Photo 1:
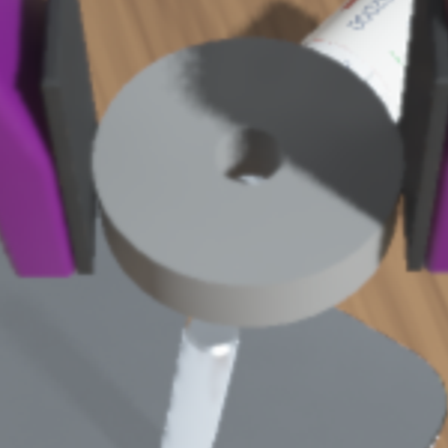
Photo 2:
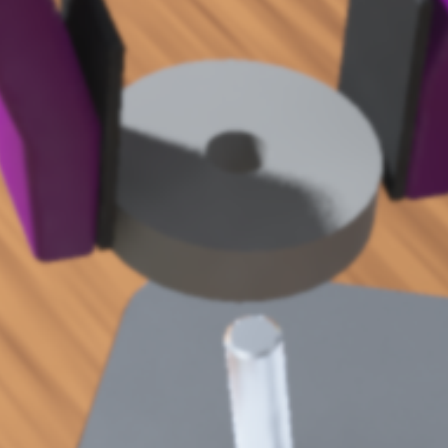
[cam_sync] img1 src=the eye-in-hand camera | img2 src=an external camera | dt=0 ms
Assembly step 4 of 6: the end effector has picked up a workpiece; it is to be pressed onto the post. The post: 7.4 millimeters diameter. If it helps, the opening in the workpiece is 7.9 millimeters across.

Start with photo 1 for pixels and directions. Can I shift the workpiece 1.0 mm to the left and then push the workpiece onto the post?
Not yet. Swing the workpiece's top 9 degrees to the right and 4 degrees further from the camera, pivoting on its bottom. Then make that move, and guide it straight on.
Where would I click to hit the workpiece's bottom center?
(249, 202)
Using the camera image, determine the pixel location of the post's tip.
(212, 328)
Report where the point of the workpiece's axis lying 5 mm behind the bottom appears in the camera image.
(249, 175)
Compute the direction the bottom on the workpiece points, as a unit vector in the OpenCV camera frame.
[-0.02, 0.44, 0.90]
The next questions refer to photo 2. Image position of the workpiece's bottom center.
(232, 203)
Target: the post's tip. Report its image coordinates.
(253, 334)
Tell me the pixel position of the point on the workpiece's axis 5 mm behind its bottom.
(235, 173)
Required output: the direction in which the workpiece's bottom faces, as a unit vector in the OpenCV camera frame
[-0.11, 0.77, 0.62]
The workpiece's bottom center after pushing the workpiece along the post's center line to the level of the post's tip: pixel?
(245, 337)
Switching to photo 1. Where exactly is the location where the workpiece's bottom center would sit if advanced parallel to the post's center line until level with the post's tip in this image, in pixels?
(220, 328)
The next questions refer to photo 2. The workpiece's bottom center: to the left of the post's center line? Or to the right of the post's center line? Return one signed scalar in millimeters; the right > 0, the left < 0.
-1.0
